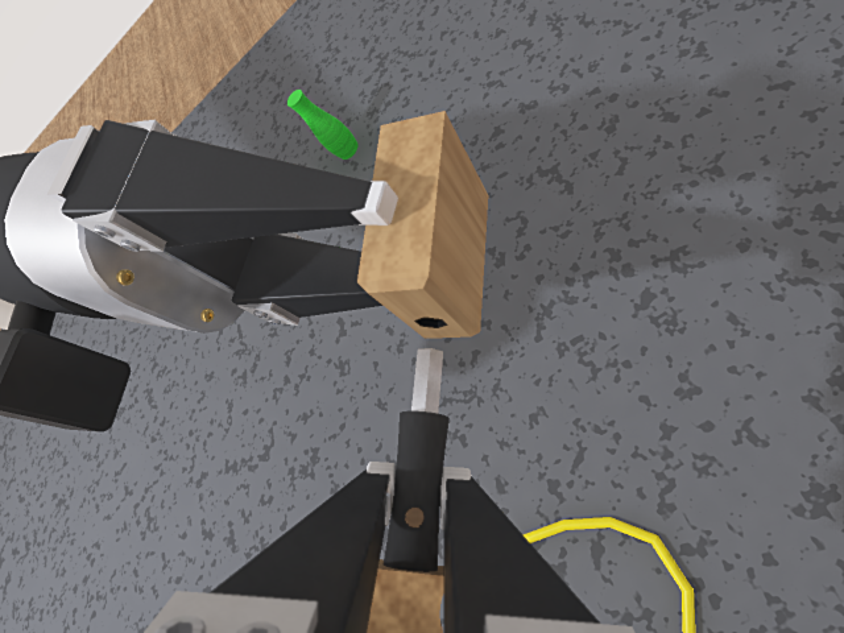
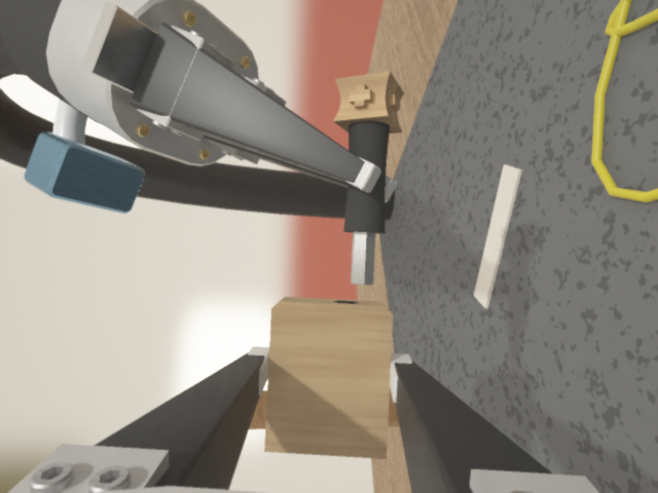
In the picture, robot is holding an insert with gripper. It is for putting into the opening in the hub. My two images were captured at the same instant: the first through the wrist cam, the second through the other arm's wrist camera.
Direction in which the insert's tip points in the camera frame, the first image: [0.10, -0.94, 0.34]
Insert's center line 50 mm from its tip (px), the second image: x=368, y=134
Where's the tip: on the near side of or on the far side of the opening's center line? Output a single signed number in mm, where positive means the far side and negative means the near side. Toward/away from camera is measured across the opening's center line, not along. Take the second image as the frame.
-1.4
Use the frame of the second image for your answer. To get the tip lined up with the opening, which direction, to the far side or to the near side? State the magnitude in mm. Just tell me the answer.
Far side, 1.4 mm
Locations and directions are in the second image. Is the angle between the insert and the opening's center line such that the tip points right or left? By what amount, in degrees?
0 deg
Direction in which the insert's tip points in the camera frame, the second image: [-0.05, 1.00, -0.01]
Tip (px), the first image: x=430, y=351
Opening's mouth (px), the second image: x=346, y=302
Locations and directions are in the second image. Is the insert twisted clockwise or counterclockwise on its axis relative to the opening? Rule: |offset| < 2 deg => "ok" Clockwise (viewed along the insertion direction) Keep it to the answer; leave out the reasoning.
Clockwise
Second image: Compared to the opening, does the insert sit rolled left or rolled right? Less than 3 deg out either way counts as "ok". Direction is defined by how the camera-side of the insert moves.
Left
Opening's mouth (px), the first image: x=431, y=322
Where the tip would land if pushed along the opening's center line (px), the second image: x=361, y=303
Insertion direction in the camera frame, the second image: [-0.05, 1.00, -0.01]
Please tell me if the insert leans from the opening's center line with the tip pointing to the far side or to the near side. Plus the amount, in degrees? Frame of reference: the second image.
0 deg
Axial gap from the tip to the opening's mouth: 6.5 mm
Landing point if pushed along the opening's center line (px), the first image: x=432, y=329
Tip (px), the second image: x=361, y=284
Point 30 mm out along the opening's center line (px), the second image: x=350, y=213
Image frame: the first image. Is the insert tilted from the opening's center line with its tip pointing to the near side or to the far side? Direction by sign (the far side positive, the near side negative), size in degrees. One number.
0
